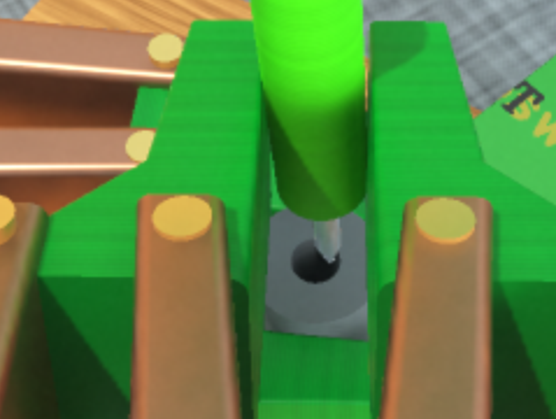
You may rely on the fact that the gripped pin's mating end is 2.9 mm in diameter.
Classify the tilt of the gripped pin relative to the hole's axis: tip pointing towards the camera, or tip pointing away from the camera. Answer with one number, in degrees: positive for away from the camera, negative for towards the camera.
-1
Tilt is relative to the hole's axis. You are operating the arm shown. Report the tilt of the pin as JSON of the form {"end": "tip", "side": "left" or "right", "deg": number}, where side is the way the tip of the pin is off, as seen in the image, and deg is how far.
{"end": "tip", "side": "right", "deg": 3}
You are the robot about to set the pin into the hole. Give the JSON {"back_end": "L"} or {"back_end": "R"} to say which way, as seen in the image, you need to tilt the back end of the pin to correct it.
{"back_end": "R"}
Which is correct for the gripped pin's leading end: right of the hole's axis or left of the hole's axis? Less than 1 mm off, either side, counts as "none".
right
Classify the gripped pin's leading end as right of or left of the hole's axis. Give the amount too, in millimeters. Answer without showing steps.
right, 2 mm
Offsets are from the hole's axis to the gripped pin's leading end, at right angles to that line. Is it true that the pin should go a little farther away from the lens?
Yes
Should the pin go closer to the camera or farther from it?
Farther
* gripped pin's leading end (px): (329,261)
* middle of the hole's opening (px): (315,260)
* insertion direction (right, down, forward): [0.01, 0.60, 0.80]
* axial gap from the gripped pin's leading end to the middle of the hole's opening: 2 mm
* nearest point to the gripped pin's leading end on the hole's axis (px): (315,250)
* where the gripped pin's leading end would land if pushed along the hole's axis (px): (329,271)
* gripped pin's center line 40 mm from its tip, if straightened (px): (332,49)
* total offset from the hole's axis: 2 mm
